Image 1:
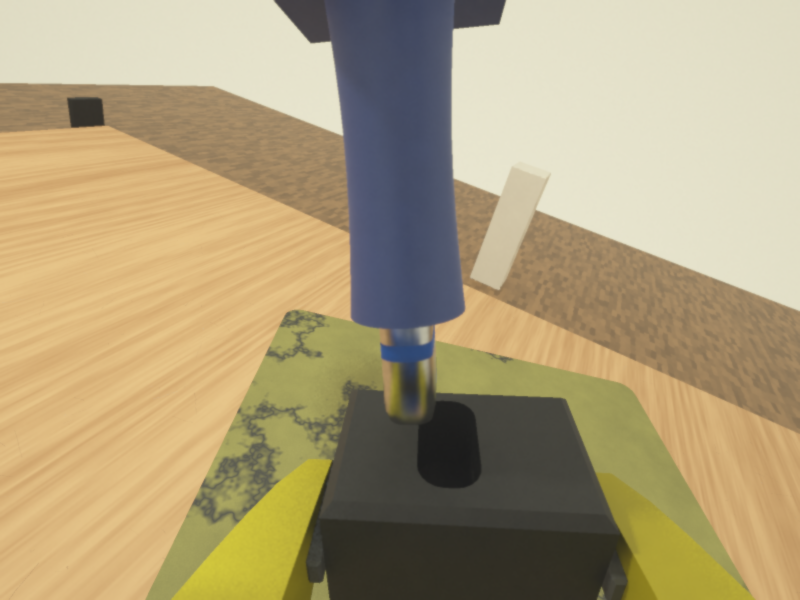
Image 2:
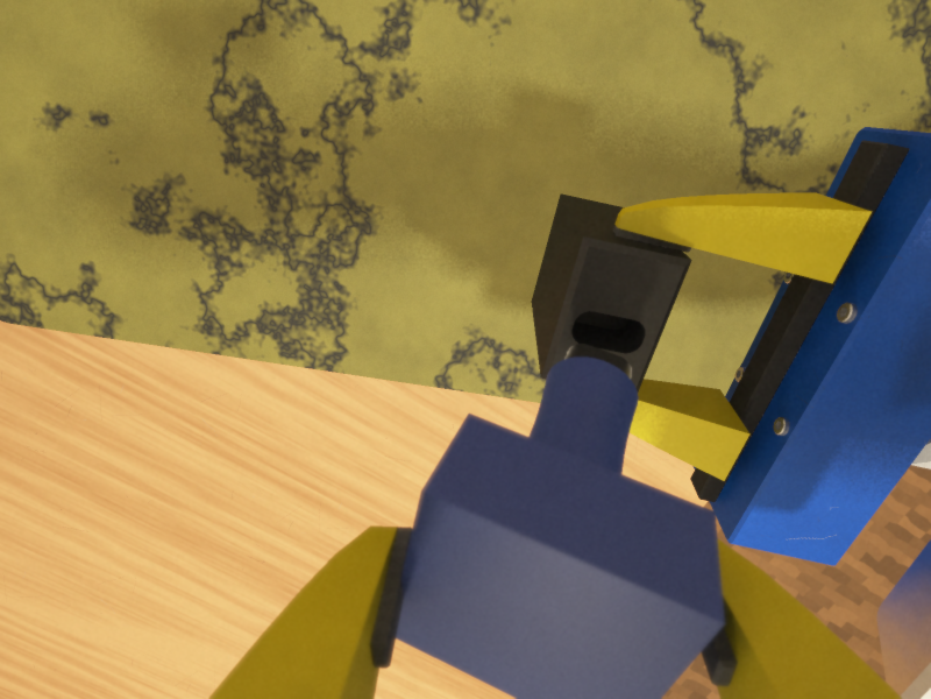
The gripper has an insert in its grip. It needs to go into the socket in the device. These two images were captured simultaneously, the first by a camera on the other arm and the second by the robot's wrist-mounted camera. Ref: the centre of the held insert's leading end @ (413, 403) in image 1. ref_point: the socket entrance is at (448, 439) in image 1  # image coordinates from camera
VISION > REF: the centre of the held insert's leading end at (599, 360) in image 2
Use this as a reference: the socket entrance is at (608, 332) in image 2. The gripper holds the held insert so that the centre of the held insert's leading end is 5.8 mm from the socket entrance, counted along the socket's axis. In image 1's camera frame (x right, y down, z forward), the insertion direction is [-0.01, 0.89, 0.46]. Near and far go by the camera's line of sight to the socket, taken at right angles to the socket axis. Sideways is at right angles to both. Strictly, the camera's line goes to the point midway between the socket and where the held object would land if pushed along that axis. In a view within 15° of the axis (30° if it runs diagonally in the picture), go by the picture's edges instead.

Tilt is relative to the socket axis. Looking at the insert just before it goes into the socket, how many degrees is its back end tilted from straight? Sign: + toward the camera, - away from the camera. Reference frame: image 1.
-15°
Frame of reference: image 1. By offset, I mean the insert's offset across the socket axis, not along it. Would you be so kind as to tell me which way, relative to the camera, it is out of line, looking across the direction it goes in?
Away from the camera
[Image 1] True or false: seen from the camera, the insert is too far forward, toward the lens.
False
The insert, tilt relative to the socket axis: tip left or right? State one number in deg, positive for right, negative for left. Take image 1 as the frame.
5
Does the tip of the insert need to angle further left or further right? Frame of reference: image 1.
Further left
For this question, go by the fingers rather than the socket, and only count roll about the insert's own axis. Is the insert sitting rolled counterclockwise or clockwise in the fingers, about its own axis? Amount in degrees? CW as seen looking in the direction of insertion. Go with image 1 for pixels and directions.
clockwise, 14°
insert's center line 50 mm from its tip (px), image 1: (393, 64)
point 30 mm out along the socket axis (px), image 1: (459, 269)
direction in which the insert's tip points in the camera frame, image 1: [0.06, 0.98, 0.21]
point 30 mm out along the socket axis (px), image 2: (633, 392)
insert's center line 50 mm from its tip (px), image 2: (564, 491)
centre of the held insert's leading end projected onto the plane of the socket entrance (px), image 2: (595, 350)
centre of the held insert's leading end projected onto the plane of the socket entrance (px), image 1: (413, 430)
